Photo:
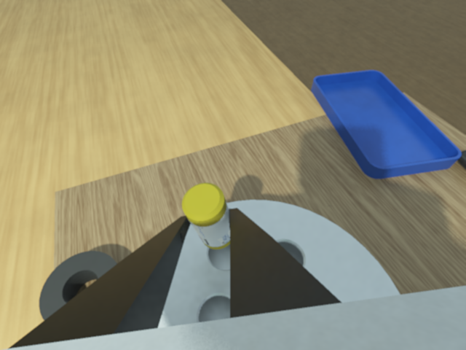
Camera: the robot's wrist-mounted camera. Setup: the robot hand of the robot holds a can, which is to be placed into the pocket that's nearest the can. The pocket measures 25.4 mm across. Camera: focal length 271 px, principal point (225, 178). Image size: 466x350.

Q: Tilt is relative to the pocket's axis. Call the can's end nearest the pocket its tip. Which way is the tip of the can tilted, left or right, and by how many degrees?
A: Right, 9 degrees
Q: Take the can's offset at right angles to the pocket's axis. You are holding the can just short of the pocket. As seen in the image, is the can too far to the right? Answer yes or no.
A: No
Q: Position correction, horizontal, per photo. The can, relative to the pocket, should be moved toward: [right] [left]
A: Right
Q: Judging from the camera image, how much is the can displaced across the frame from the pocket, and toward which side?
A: 4.1 mm toward the left
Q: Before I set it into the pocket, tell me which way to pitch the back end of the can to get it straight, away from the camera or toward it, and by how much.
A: Away from the camera by 4°
